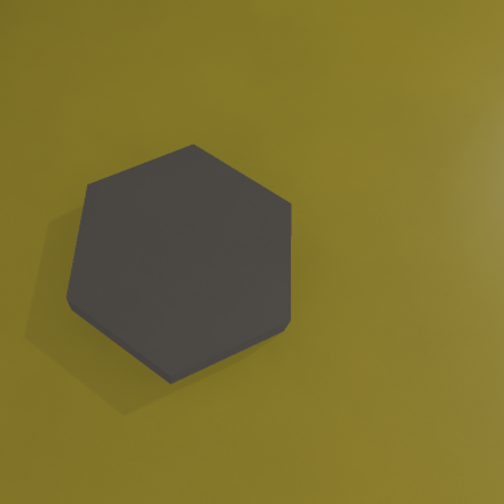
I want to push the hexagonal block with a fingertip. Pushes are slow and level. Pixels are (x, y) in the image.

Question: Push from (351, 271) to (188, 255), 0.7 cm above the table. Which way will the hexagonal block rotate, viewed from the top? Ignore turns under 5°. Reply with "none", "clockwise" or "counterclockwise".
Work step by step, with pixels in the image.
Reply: In the image, it goes mostly left.
The center of mass is at (182, 256).
The push's line passes through the center of mass.
Pushing left, through the center of mass, slides it with almost no turn.
Answer: none
